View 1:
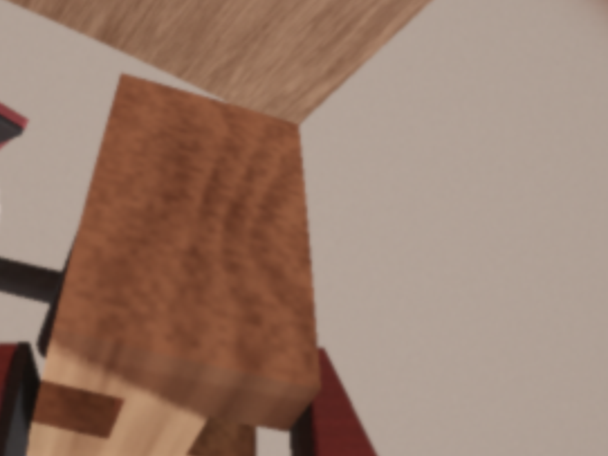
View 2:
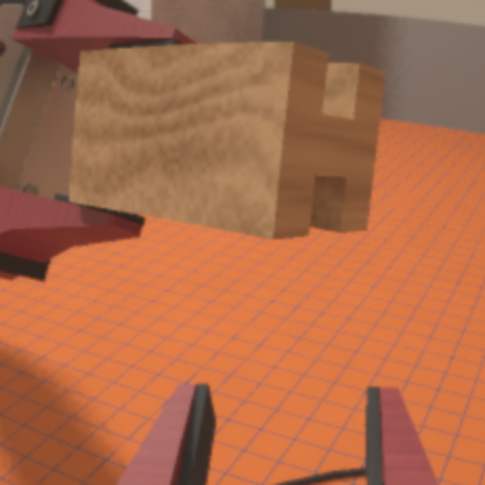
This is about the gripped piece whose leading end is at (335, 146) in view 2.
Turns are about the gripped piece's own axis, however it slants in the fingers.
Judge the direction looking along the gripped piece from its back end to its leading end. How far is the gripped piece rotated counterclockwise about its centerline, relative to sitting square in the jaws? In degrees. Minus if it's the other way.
-17.7
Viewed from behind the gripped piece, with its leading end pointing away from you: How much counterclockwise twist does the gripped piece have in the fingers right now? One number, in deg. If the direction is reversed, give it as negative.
-17.7
